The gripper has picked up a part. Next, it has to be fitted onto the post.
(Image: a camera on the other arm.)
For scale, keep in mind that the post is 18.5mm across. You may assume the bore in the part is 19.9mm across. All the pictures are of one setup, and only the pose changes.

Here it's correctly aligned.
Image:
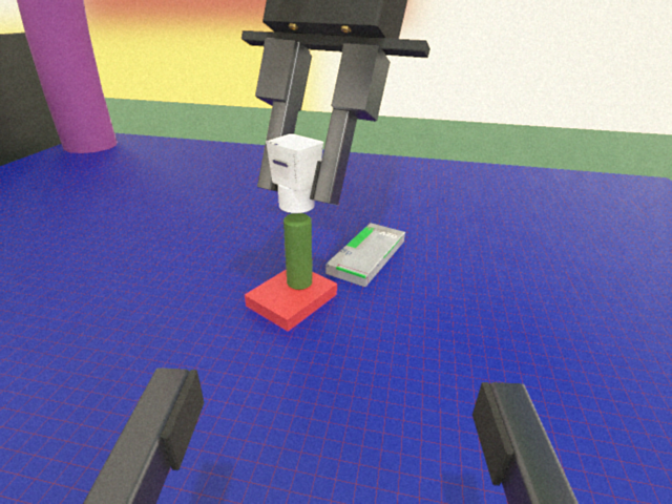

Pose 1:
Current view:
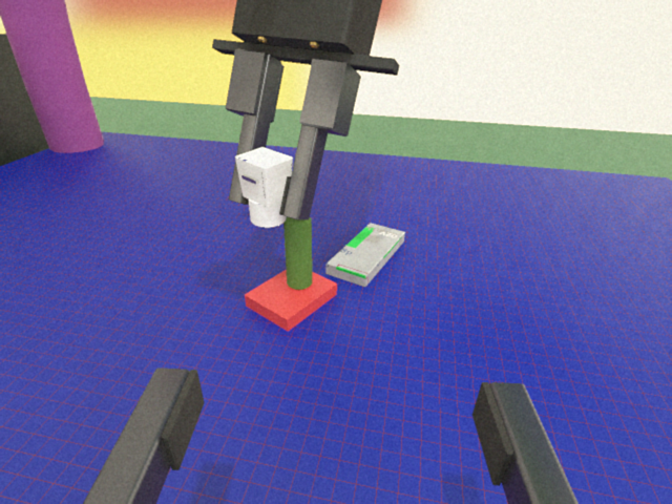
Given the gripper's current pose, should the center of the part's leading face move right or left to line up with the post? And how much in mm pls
Right, 18.6 mm

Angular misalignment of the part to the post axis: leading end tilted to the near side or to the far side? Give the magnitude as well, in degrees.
Far side, 3 deg

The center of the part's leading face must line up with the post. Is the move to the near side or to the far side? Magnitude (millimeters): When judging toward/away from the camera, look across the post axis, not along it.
Far side, 1.4 mm

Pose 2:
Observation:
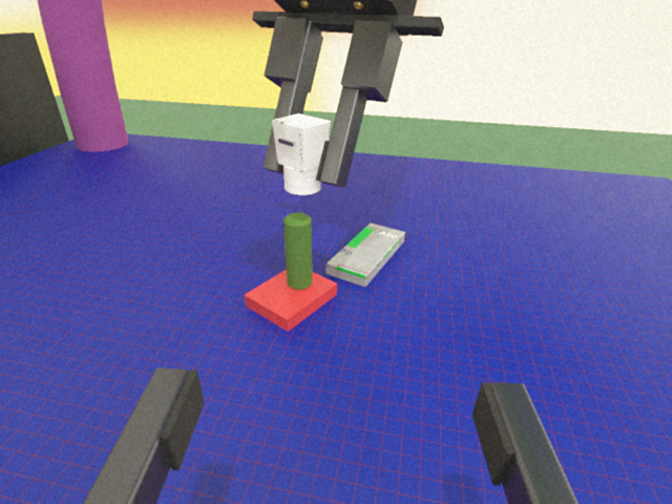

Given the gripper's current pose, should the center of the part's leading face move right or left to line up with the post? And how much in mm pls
Left, 4.1 mm

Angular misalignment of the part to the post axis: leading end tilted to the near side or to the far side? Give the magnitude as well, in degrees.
0 deg

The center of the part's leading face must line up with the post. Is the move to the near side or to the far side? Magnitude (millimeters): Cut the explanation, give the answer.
Far side, 1.0 mm
